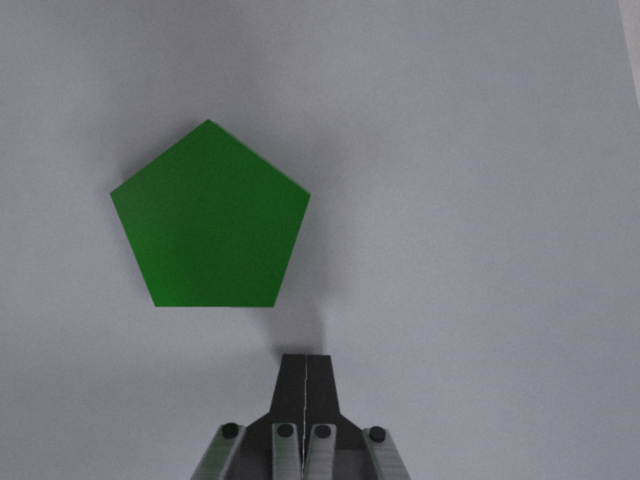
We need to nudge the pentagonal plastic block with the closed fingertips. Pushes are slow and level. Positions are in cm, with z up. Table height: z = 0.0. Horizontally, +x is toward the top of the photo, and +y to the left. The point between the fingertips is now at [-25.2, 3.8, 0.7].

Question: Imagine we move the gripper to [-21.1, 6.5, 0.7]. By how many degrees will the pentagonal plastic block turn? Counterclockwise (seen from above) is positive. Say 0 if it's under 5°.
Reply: 0

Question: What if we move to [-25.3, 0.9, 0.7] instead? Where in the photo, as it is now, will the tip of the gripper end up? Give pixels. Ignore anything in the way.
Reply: [385, 374]

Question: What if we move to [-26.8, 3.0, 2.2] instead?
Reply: [331, 435]

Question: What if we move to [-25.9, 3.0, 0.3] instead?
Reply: [328, 382]

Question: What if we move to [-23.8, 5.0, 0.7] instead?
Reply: [274, 337]

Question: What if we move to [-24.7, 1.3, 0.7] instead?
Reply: [375, 358]
